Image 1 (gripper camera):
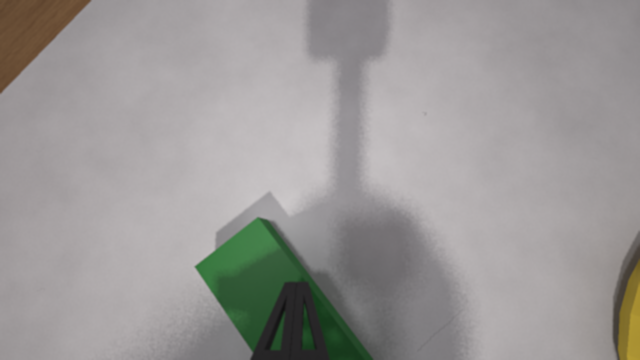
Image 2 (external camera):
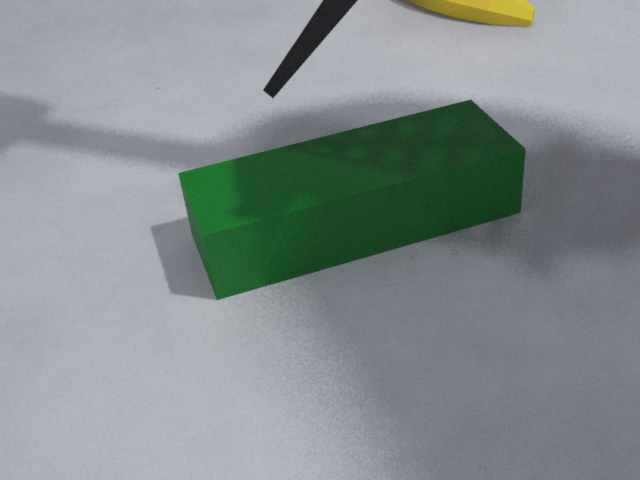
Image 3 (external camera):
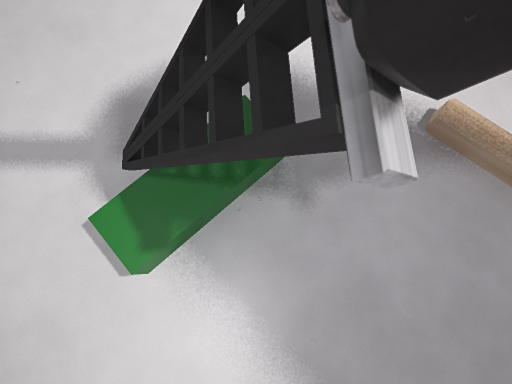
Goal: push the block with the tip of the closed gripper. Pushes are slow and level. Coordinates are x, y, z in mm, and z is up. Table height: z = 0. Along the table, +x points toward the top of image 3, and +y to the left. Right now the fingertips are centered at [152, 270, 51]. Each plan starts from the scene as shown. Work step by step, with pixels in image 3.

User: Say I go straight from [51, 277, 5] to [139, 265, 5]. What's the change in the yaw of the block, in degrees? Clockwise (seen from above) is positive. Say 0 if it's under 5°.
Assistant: Center of mass: [196, 184]
Path: [130, 361] to [163, 205]
Looking along the push, its line passes 20 mm left of the center of mass.
Pushing on the left turns it clockwise.
Answer: 24

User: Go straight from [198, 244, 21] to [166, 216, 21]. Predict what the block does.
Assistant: Center of mass: [196, 184]
Path: [196, 106] to [241, 155]
Looking along the push, its line passes 31 mm left of the center of mass.
Pushing on the left turns it clockwise.
Answer: It slides, and turns clockwise by about 30° (seen from above).

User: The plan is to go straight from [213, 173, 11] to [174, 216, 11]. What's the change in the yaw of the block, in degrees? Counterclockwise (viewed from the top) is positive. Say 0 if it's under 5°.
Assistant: Center of mass: [196, 184]
Path: [307, 94] to [242, 149]
The line of the push goes through the center of mass.
That leaves almost no lever to turn it.
Answer: 0

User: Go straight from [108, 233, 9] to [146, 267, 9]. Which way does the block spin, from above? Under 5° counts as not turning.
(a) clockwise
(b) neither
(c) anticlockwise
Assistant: Center of mass: [196, 184]
Path: [211, 256] to [158, 193]
Looking along the push, its line passes 21 mm left of the center of mass.
Pushing on the left turns it clockwise.
Answer: a

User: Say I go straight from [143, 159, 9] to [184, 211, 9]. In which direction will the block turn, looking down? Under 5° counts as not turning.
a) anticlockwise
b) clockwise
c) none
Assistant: Center of mass: [196, 184]
Path: [334, 198] to [249, 135]
Looking along the push, its line passes 46 mm right of the center of mass.
Pushing on the right turns it counterclockwise.
Answer: a
